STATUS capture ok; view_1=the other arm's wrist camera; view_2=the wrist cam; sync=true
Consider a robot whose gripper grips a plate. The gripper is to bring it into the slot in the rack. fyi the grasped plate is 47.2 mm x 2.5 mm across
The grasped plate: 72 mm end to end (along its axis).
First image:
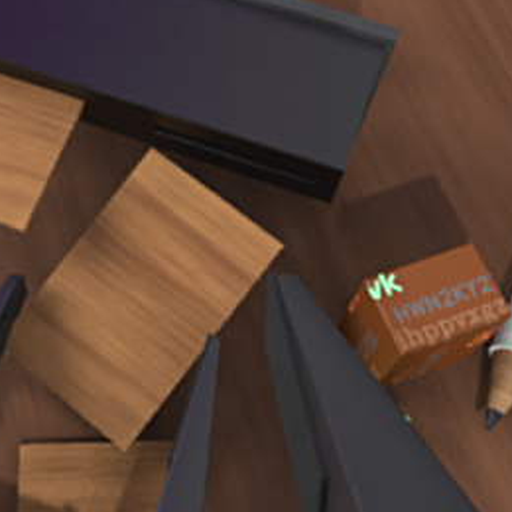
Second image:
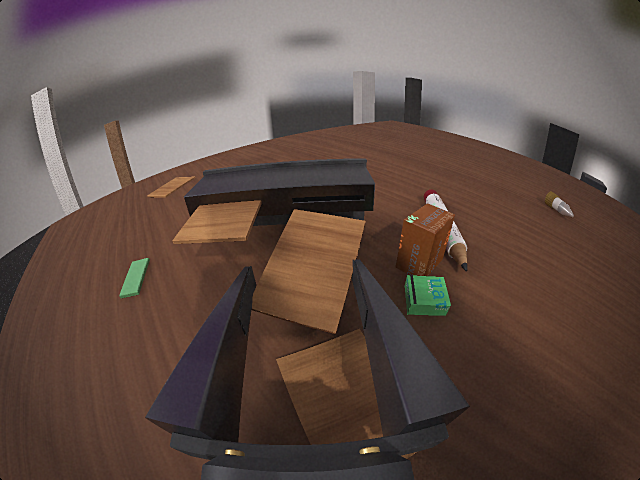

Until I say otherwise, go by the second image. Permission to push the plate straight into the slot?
Not yet. Swing the plate's back end 19.7° right and 16.5° towards the camera, pivoting on its leading end. Move the plate 1.2 mm right and 6.8 mm towards the camera. Then slide it straight in.
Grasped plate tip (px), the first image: [216, 196]
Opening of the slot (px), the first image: [233, 154]
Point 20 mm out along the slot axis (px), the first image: [210, 213]
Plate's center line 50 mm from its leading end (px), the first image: [108, 334]
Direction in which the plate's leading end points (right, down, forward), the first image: [0.62, -0.78, 0.08]
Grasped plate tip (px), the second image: [328, 215]
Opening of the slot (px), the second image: [328, 198]
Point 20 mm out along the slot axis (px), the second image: [330, 213]
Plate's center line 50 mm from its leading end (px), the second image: [303, 283]
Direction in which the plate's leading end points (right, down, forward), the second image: [0.29, -0.77, 0.57]
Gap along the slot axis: 10.8 mm
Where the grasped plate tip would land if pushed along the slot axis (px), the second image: [328, 208]
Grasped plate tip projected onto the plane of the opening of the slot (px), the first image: [228, 165]
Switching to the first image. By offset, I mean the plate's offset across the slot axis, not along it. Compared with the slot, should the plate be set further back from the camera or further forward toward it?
Further forward
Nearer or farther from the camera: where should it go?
nearer
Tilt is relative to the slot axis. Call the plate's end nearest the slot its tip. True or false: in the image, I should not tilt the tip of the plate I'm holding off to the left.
False
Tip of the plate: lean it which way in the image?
Left
